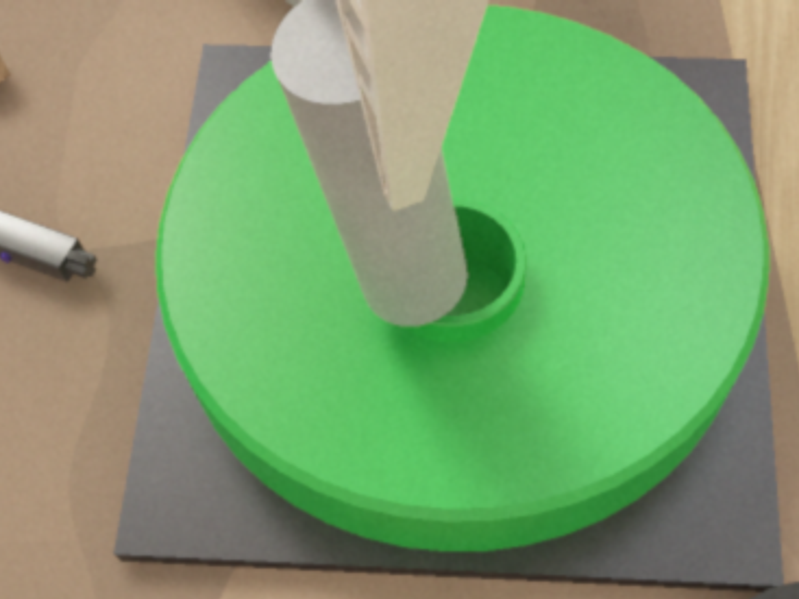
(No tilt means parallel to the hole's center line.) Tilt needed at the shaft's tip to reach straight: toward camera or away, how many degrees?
Toward, 2°
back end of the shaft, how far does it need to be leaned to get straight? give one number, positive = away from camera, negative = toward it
+2°
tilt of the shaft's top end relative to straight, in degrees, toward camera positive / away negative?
+2°
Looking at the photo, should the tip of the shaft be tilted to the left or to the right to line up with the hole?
To the left.
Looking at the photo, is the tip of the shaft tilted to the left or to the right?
To the right.
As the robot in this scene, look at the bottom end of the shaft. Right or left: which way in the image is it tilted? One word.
right
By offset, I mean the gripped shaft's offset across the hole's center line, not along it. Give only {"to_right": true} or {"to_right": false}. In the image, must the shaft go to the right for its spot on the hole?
{"to_right": true}
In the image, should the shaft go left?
No
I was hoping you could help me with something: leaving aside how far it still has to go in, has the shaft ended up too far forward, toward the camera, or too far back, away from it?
forward
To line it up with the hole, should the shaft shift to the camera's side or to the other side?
the other side
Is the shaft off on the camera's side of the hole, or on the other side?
the camera's side
